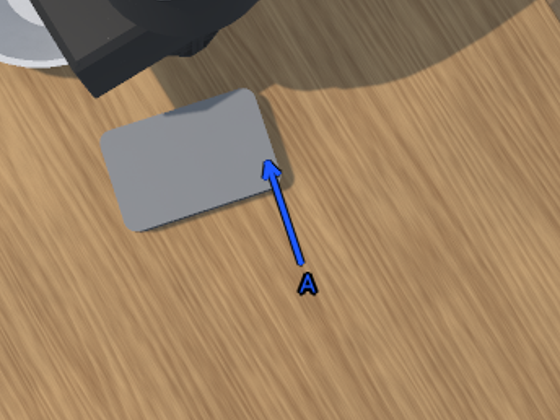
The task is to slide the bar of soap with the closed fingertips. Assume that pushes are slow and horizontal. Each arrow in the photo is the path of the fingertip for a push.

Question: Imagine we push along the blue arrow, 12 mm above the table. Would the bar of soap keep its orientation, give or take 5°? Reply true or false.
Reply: false
